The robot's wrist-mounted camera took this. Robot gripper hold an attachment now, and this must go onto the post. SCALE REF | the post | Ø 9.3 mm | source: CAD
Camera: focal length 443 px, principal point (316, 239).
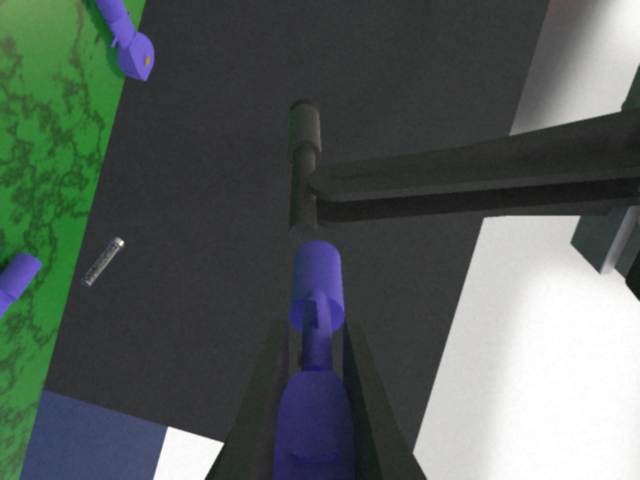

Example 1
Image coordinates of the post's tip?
(302, 235)
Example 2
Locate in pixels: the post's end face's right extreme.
(317, 235)
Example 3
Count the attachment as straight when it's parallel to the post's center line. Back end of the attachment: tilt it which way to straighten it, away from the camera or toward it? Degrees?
Away from the camera, 3.2°
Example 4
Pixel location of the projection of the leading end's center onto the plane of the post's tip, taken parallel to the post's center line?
(316, 236)
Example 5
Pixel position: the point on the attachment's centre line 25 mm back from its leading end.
(316, 317)
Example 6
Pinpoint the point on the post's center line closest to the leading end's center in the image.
(302, 258)
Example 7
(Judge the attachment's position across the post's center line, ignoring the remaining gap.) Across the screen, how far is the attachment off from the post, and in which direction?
4.4 mm to the right
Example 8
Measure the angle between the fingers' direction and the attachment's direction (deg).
25.6
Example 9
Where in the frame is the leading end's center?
(316, 259)
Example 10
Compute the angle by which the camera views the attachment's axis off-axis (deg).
36.8
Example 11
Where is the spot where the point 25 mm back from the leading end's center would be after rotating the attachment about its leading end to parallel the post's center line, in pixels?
(318, 321)
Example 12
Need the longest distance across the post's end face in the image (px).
29
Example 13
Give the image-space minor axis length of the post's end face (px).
23
